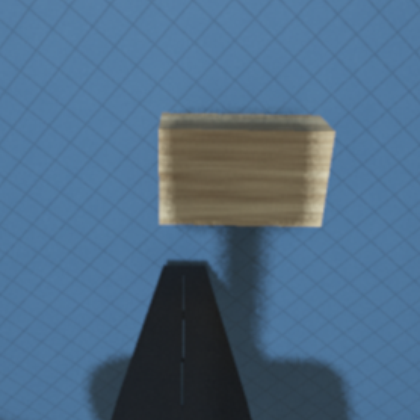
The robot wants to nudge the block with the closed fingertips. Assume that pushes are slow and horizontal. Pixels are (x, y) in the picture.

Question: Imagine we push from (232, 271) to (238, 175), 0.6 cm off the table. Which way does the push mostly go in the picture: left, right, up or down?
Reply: up

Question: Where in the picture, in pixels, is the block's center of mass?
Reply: (240, 169)

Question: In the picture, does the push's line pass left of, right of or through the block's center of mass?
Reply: Through it

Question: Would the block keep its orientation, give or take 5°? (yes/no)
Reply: yes
